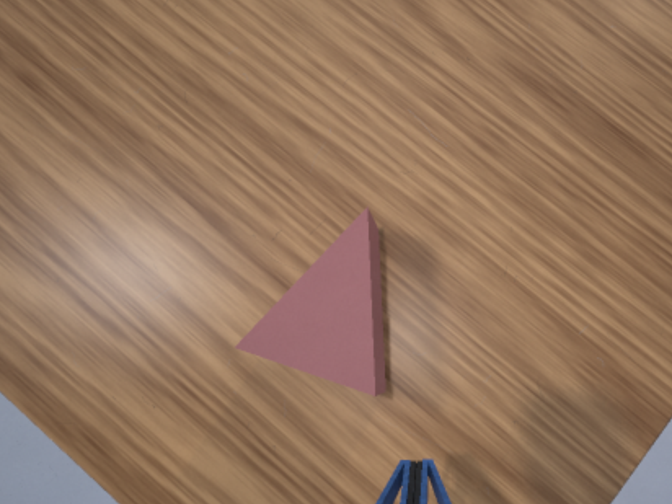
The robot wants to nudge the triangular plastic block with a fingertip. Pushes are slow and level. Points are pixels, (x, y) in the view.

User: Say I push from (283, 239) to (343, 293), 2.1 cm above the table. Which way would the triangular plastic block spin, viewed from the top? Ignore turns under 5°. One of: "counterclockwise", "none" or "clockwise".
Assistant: clockwise
